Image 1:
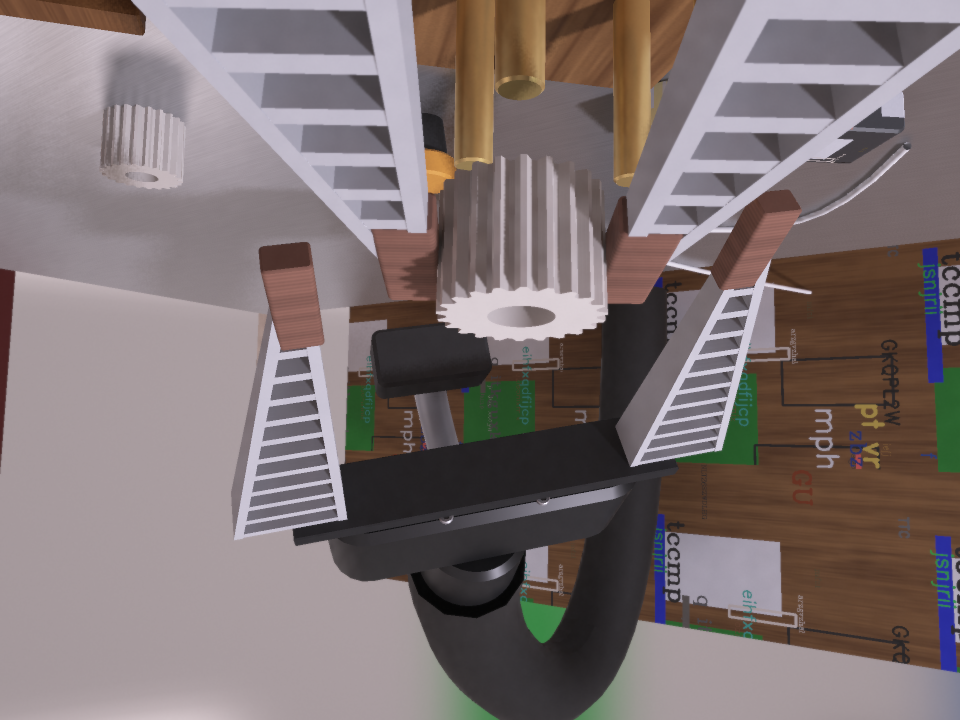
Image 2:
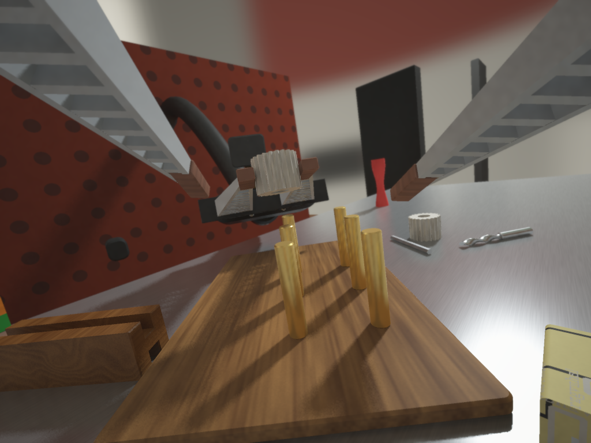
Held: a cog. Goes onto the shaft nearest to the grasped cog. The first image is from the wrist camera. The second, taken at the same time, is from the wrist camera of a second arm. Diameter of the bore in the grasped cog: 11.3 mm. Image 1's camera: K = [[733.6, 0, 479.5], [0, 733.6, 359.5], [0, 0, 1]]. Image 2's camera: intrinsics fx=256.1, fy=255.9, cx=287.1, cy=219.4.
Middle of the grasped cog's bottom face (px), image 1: (521, 197)
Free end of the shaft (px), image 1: (519, 90)
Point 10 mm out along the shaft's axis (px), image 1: (519, 143)
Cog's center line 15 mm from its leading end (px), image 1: (521, 278)
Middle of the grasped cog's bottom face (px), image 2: (279, 191)
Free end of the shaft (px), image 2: (286, 225)
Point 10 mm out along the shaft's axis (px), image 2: (283, 209)
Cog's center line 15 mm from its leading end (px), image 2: (275, 167)
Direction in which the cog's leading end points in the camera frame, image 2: [0.19, 0.98, 0.01]
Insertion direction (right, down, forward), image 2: [0.16, 0.97, 0.17]
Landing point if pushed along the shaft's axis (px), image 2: (285, 224)
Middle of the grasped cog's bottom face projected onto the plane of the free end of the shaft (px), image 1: (522, 80)
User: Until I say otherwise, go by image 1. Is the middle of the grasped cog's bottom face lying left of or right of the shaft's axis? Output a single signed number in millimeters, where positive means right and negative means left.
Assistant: +0.5
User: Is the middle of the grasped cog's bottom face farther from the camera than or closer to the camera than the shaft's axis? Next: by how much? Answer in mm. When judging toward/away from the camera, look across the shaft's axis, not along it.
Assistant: 3.6 mm closer
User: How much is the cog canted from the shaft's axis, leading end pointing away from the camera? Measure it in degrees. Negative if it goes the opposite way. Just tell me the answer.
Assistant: +9
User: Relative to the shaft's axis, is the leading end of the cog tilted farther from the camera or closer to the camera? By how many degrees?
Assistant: 9° farther
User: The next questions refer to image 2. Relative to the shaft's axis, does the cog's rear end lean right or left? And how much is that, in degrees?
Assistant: 2° left
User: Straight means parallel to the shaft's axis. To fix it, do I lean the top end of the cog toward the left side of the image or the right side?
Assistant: Right side
